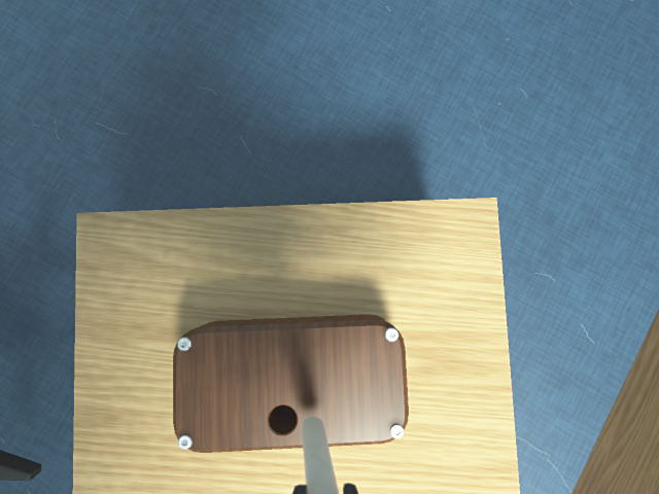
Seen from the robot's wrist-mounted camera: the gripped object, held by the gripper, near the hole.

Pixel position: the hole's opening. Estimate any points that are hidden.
[282, 420]
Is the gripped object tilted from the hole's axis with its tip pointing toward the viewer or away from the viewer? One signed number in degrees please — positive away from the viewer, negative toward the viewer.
1
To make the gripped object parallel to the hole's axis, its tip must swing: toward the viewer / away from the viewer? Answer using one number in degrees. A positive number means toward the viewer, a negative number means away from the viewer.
1
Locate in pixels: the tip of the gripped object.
[312, 428]
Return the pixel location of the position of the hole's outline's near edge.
[285, 405]
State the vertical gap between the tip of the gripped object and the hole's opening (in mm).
8.5 mm
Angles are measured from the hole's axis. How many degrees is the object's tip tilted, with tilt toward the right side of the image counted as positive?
-5°
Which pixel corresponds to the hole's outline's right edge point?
[296, 422]
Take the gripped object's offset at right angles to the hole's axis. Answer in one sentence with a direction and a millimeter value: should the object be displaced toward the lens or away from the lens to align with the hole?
It should be displaced 2.4 mm away from the lens.
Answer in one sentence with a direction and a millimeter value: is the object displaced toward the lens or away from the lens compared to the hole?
It is displaced 2.4 mm toward the lens.
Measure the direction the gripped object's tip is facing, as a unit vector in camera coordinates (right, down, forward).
[-0.11, 0.09, 0.99]
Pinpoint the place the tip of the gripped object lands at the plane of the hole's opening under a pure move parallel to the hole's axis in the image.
[313, 418]
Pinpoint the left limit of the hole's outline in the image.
[268, 417]
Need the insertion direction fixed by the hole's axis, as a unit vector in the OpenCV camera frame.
[-0.02, 0.08, 1.00]
